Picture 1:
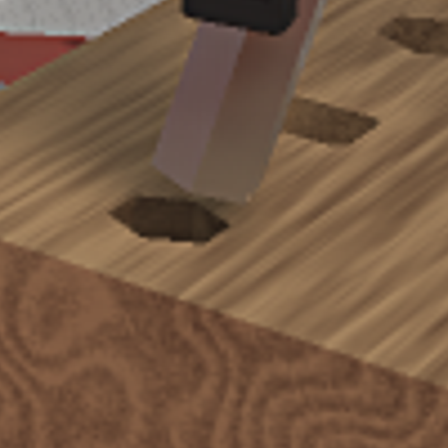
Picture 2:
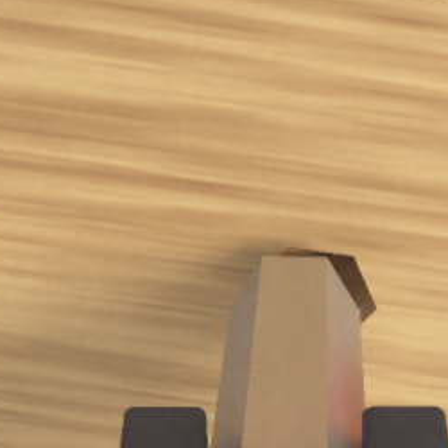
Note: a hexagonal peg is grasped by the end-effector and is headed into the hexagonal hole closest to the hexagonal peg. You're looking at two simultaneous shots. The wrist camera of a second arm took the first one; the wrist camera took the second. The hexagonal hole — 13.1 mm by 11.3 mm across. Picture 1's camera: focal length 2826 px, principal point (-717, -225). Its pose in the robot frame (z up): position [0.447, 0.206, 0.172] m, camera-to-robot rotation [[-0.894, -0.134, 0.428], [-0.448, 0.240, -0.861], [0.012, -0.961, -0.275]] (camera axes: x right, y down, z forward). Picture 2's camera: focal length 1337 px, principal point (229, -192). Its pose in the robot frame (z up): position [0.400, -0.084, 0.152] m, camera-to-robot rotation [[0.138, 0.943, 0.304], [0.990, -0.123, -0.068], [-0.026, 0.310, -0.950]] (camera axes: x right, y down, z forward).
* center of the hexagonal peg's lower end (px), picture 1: (205, 175)
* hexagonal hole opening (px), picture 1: (168, 219)
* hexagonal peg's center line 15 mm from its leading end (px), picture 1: (248, 53)
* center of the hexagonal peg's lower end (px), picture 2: (295, 310)
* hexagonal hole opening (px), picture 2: (311, 299)
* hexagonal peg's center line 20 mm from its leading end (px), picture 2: (289, 434)
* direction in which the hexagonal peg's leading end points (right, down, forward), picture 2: [0.07, -0.12, 0.99]
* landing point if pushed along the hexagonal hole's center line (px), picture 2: (293, 274)
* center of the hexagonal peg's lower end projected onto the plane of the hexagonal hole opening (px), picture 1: (200, 220)

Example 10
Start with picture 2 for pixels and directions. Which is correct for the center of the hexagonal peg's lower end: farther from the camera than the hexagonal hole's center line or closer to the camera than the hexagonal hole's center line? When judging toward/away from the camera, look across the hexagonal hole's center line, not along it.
closer

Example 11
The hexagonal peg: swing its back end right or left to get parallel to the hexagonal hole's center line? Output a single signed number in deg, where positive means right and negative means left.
2

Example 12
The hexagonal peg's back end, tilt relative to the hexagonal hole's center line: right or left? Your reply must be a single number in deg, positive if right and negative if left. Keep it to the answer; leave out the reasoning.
-2

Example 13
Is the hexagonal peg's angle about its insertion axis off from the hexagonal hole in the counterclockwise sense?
Yes.

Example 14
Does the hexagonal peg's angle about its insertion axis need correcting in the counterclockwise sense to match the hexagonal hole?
No.

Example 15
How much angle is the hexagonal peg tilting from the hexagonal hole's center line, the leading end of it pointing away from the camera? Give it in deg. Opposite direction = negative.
11

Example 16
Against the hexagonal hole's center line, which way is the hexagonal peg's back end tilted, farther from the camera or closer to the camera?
closer

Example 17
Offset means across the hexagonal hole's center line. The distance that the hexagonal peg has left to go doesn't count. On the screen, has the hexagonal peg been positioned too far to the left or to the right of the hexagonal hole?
It has been positioned too far to the left.

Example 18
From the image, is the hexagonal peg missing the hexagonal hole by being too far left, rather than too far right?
Yes
